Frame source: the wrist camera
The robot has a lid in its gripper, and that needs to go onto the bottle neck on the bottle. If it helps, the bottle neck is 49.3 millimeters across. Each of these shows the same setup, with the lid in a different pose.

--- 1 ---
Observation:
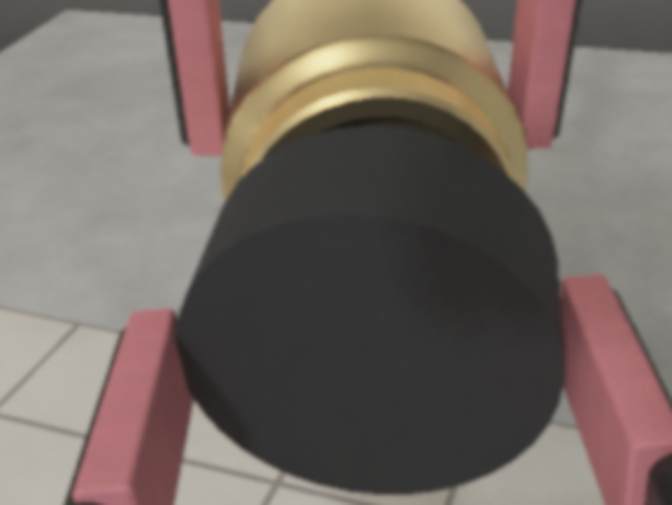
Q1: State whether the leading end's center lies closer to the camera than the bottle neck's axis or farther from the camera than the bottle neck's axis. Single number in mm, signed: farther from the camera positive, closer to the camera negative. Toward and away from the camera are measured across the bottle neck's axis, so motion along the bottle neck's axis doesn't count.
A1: 0.0

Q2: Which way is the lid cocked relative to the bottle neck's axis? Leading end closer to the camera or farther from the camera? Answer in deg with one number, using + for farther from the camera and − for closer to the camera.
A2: -4
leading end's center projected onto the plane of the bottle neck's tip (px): (378, 222)

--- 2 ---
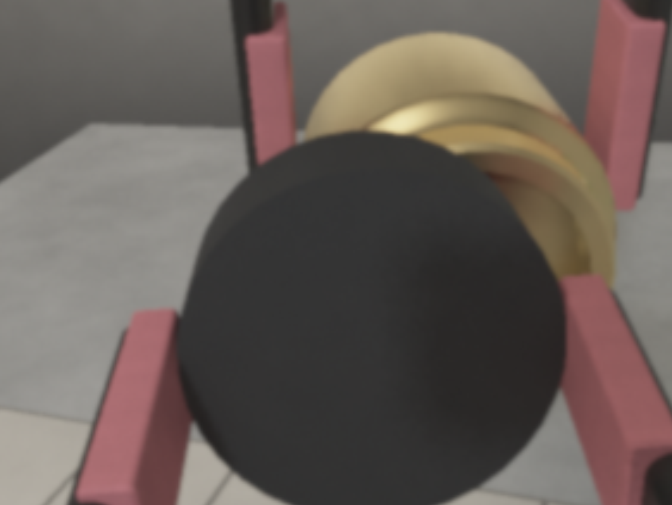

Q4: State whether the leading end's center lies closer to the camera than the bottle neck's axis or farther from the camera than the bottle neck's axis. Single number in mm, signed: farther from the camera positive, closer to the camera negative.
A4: -3.7

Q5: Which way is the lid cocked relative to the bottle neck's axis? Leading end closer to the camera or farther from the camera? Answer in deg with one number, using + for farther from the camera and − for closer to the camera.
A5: 5
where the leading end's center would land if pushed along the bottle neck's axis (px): (364, 288)

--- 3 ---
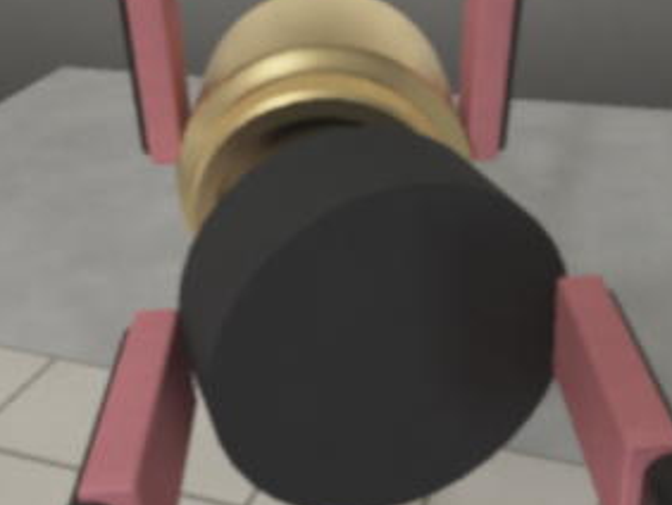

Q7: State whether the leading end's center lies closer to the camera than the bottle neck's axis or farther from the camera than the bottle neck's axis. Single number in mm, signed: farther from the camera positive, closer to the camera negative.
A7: 0.2

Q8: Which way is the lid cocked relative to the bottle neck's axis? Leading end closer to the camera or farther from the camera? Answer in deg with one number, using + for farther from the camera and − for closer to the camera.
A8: 0
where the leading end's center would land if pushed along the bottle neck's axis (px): (347, 222)

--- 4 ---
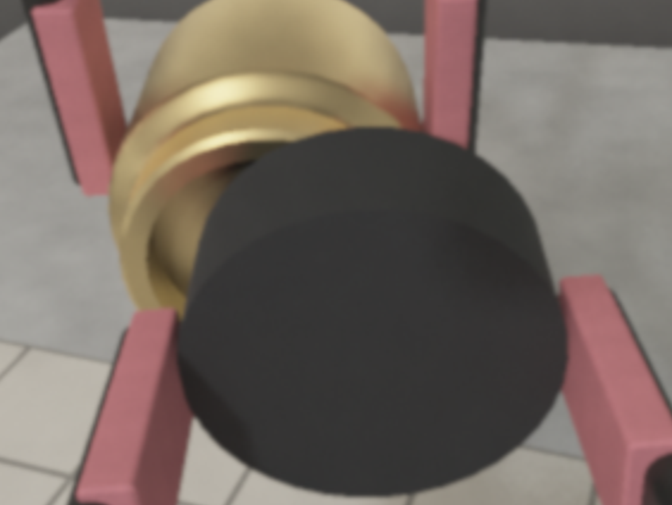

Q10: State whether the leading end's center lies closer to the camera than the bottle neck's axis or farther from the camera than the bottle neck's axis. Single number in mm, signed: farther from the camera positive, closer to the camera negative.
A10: -1.6

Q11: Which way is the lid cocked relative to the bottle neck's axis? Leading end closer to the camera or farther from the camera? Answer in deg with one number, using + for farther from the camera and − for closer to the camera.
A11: -3
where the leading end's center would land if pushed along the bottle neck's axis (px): (369, 259)

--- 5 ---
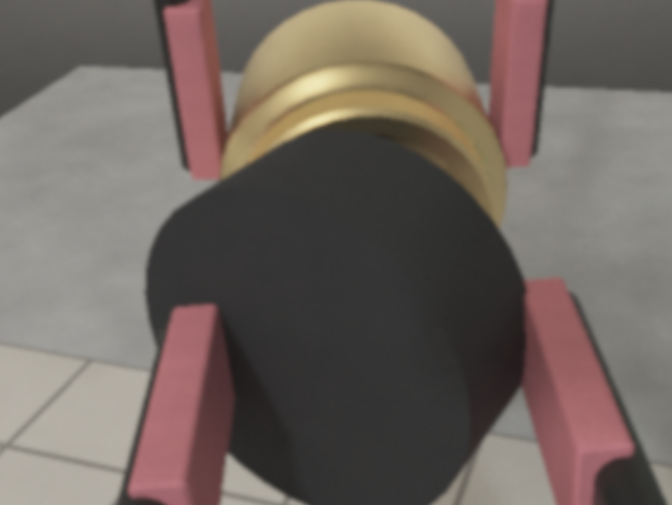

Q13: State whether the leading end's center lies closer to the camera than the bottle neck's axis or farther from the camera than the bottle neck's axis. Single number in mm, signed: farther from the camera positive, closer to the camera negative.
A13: -4.2
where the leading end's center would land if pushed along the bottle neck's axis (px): (365, 215)

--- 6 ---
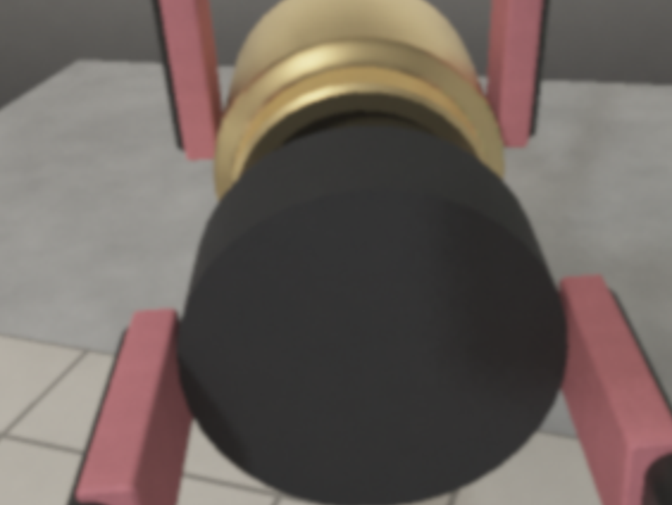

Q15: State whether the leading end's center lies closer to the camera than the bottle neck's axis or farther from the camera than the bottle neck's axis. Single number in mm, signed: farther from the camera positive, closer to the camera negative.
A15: 0.0

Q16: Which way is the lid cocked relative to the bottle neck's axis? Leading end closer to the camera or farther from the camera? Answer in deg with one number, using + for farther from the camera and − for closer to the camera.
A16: 0
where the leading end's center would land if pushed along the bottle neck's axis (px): (363, 213)

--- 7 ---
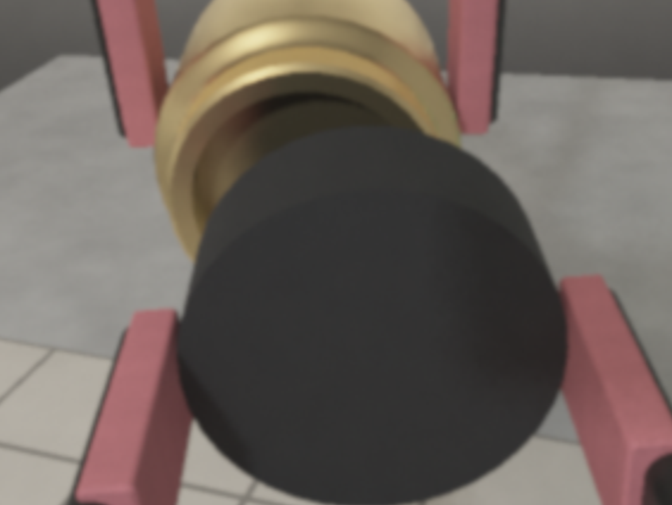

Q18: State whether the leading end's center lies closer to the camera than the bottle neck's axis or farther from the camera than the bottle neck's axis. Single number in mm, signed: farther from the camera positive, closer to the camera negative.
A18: 5.9

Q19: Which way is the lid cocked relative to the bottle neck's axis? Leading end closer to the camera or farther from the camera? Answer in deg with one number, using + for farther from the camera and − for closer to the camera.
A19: 0
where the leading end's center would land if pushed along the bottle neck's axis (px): (364, 231)

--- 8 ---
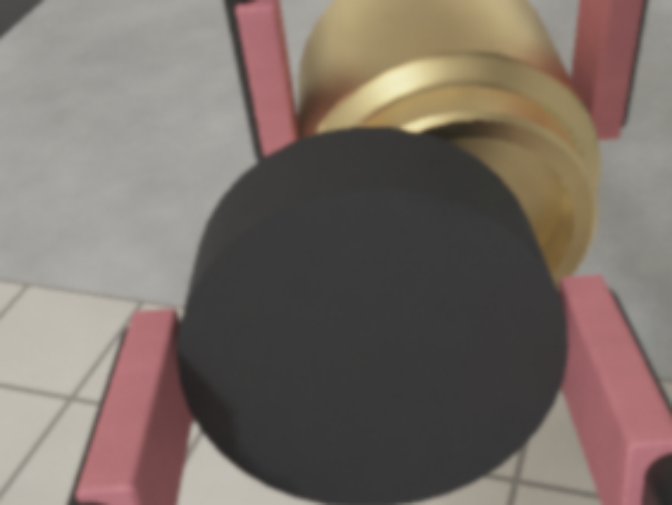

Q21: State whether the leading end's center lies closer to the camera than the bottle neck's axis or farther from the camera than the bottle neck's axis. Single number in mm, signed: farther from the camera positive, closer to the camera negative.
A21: -6.3

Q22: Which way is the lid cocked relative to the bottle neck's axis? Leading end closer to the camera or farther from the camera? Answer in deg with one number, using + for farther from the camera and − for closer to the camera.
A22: 9
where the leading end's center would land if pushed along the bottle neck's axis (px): (362, 224)
